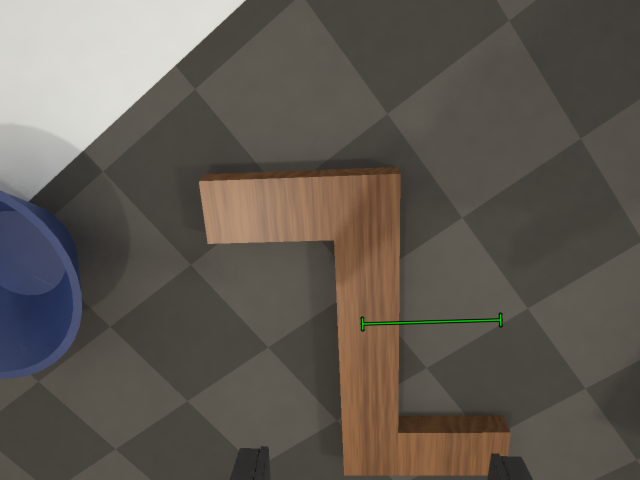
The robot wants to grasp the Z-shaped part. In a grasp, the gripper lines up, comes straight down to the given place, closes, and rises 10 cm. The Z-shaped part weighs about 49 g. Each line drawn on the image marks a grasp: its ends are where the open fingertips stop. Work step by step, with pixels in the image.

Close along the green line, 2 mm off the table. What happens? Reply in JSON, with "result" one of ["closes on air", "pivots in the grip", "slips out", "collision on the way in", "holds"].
Open fingertips: [362, 323] and [500, 320]
Way in: a finger hits the Z-shaped part at [362, 347].
Answer: {"result": "collision on the way in"}
